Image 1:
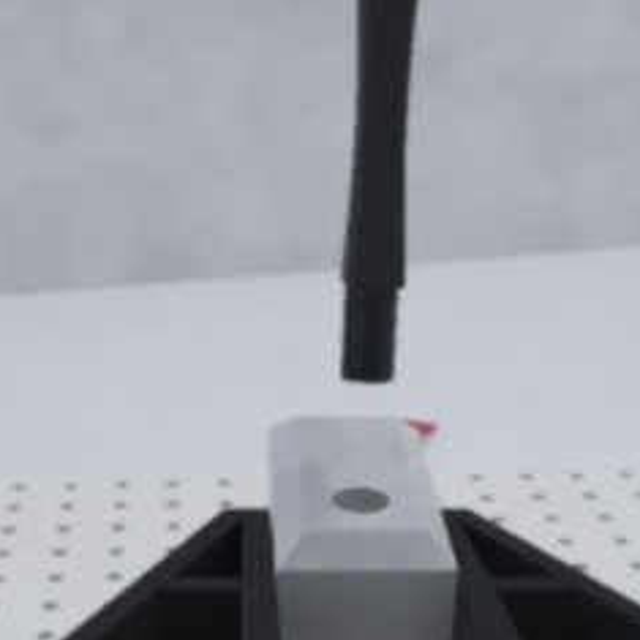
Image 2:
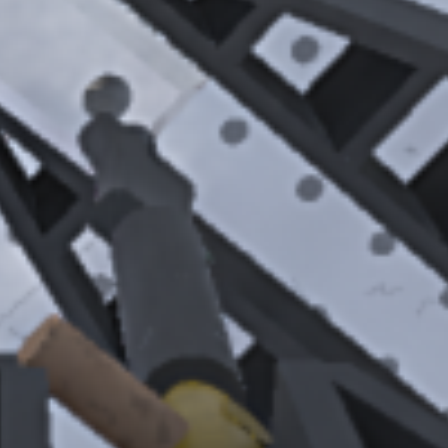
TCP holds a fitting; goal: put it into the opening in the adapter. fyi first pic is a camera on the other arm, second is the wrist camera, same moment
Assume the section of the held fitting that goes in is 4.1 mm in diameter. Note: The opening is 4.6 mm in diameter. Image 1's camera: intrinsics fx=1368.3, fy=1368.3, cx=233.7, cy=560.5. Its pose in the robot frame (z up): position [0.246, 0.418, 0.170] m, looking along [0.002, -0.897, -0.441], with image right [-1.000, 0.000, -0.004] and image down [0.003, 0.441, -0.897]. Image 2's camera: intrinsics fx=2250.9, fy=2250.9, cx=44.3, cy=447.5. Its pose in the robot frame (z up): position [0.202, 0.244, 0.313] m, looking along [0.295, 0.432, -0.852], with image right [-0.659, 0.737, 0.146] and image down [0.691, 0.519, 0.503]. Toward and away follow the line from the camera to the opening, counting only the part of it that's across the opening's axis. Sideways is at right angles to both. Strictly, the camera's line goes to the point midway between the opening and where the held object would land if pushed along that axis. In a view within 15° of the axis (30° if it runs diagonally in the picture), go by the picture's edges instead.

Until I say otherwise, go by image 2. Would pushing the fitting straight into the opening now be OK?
No. Swing the fitting's rear end 4° right and 14° away from the camera, pivoting on its tip. Then slide it straight in.
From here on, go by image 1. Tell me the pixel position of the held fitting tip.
(366,380)
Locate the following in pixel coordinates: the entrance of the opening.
(360,499)
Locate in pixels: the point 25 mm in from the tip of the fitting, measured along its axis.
(385,27)
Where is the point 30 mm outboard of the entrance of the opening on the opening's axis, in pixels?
(380,107)
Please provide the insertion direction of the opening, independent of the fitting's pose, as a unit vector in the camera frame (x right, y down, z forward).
[0.00, 0.87, 0.49]
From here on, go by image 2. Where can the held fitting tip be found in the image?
(132,145)
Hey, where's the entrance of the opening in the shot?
(107,98)
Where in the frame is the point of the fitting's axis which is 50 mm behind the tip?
(174,333)
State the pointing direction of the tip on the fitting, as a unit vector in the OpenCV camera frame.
[-0.02, -0.37, 0.93]
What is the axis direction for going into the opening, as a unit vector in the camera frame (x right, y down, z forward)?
[-0.19, -0.53, 0.83]
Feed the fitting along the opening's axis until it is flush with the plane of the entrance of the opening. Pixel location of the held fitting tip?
(107,98)
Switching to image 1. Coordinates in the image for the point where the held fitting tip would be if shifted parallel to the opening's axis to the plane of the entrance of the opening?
(360,499)
